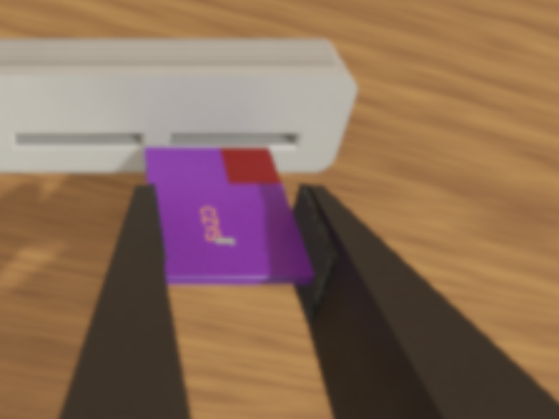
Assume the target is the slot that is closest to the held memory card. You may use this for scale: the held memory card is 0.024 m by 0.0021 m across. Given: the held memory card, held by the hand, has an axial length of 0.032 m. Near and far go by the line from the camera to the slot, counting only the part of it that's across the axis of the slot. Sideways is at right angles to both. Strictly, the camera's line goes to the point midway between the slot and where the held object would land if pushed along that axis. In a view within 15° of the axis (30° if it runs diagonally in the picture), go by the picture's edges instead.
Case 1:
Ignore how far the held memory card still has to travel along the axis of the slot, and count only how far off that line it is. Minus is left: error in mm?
-5.4 mm

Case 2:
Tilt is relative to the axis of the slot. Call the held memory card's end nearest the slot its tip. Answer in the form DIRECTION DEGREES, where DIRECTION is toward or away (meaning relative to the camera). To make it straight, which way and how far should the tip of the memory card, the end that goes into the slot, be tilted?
away 1.7

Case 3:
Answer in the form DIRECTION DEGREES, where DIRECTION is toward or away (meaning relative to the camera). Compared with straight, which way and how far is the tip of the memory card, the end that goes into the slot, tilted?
toward 1.7
